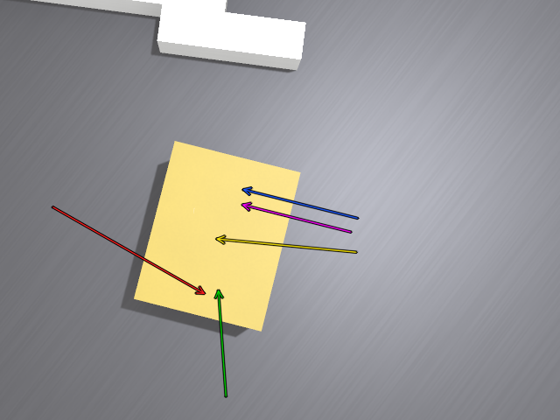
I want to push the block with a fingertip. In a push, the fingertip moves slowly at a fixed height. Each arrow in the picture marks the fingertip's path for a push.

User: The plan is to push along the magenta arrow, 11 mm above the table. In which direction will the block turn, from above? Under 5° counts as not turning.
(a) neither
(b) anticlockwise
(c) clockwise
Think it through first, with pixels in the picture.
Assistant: The push goes from [350, 232] to [243, 204].
In the picture, it goes mostly left.
The center of mass is at [217, 237].
The push's line passes above the center of mass.
Pushing left, above the center of mass, turns it counterclockwise.
Answer: b
